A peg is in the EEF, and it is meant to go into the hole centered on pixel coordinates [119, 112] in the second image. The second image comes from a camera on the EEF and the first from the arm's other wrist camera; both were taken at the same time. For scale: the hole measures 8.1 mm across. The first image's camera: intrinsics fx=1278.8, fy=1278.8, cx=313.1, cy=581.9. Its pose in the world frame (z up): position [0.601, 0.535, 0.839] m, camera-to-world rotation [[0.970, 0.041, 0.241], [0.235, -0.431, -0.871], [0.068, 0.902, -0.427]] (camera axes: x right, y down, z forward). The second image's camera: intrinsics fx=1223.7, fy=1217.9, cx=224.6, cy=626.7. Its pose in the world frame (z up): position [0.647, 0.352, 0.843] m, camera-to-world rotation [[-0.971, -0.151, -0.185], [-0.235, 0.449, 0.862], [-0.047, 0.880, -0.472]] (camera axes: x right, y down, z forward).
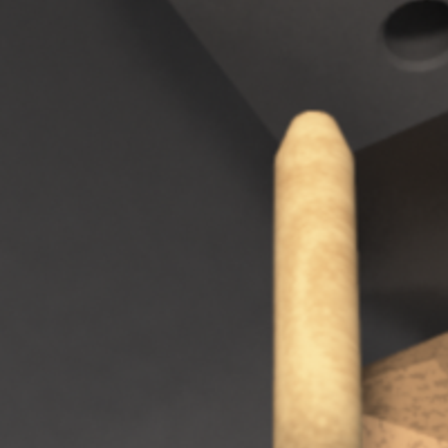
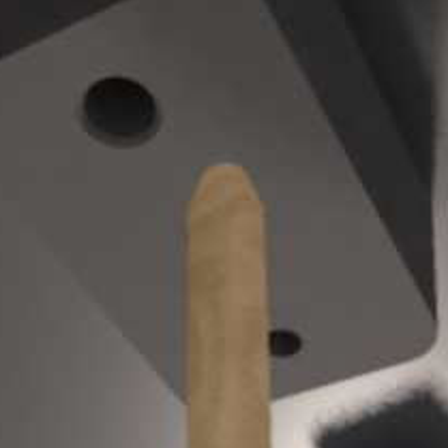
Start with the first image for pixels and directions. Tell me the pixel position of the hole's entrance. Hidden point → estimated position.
[422, 35]
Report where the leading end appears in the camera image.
[313, 130]
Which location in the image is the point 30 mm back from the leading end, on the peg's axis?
[317, 372]
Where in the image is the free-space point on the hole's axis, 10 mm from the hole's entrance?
[432, 106]
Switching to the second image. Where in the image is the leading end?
[225, 181]
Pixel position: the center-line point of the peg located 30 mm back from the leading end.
[228, 414]
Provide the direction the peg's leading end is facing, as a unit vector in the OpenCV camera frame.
[-0.01, -0.89, 0.45]
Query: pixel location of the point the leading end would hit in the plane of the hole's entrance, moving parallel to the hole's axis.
[230, 107]
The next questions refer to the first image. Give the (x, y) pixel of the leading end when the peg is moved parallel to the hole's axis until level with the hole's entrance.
[306, 49]
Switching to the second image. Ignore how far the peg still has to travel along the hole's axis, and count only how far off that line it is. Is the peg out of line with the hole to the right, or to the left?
right
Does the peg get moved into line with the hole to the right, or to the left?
left
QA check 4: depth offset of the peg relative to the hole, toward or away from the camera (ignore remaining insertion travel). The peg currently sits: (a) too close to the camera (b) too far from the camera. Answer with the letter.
a
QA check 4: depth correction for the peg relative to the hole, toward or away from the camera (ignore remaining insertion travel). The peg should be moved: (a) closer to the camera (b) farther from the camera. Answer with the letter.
b
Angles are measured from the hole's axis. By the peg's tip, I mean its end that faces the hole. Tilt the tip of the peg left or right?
Right
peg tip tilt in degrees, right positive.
-3
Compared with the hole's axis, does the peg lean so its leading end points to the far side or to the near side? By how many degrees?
near side, 1°
